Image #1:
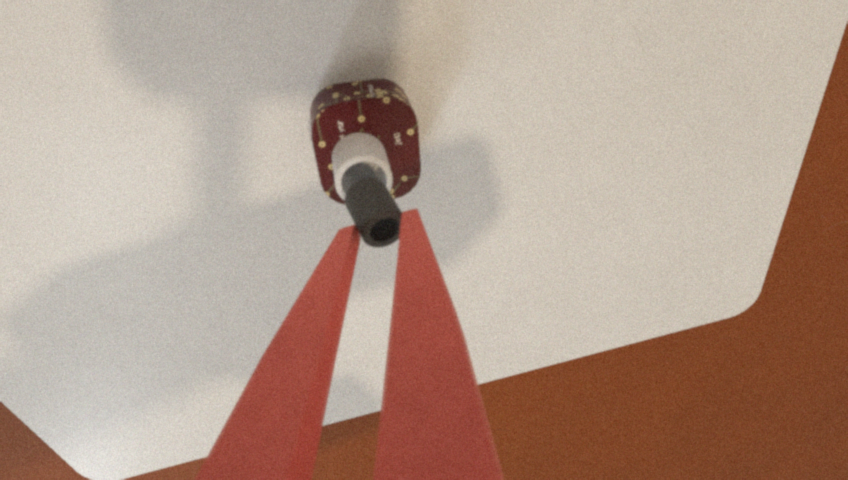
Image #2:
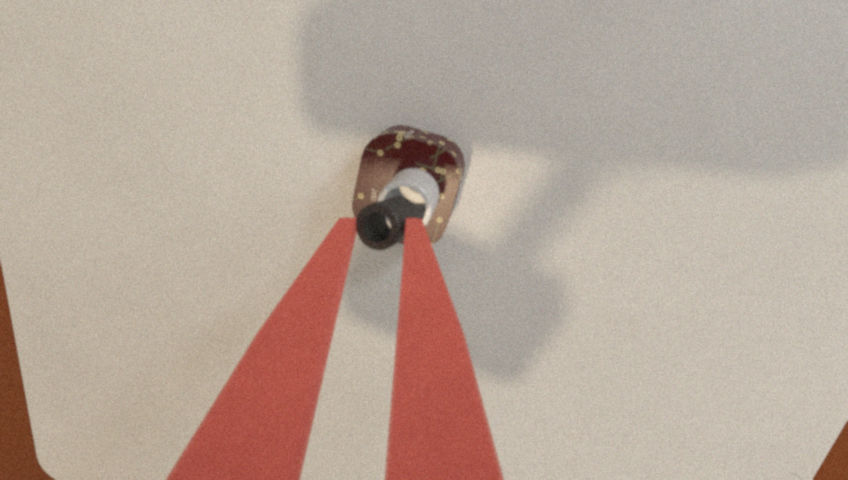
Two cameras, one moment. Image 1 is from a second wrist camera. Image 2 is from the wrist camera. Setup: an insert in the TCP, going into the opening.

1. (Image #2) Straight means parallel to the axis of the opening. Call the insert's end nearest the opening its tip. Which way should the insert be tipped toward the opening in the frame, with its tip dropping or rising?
rising
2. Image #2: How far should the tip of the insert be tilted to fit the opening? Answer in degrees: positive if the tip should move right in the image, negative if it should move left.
-10°
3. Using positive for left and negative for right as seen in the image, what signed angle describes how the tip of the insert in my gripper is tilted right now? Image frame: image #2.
-10°
